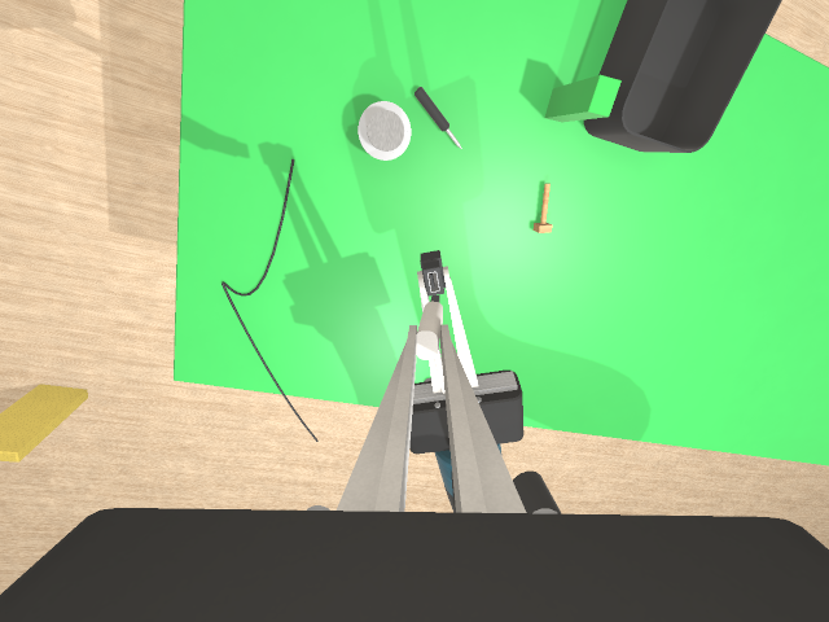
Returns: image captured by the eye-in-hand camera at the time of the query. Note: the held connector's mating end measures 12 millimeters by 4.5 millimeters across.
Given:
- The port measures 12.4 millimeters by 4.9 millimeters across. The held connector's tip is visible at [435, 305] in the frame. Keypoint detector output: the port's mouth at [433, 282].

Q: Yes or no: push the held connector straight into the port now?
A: No. Swing the held connector's back end 7 degrees to the right, pivoting on its tip. Turn it 10 degrees anticlockwise, as seen from its back end. Move the held connector 4.6 mm nearer to the camera. Then slide it straight in.

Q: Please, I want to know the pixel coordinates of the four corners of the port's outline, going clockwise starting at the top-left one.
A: [428, 273], [435, 272], [439, 290], [431, 291]

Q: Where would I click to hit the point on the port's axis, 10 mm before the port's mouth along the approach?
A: [434, 288]

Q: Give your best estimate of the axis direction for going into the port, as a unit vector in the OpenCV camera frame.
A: [0.03, -0.43, 0.90]

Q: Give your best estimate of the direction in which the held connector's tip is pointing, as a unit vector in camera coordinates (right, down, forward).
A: [0.15, -0.42, 0.90]

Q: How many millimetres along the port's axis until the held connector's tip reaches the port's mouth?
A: 24.1 mm

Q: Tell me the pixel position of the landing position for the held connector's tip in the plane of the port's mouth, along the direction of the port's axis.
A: [434, 289]

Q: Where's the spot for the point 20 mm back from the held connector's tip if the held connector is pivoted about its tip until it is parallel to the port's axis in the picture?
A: [437, 321]

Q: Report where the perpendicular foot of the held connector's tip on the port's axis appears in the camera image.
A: [434, 297]
